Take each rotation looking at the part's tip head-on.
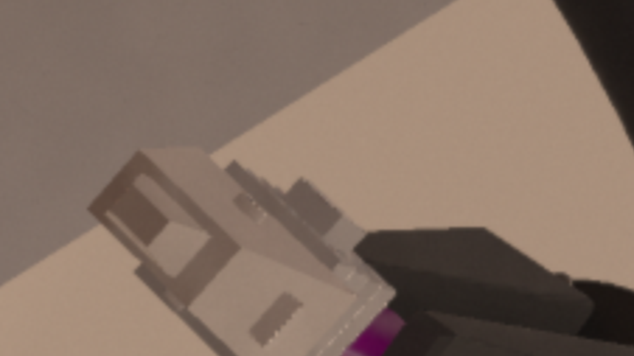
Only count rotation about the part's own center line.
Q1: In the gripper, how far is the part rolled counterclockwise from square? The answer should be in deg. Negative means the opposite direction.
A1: -8
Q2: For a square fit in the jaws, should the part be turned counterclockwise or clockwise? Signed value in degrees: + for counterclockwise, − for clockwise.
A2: 8
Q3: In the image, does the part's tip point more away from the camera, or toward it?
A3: Toward
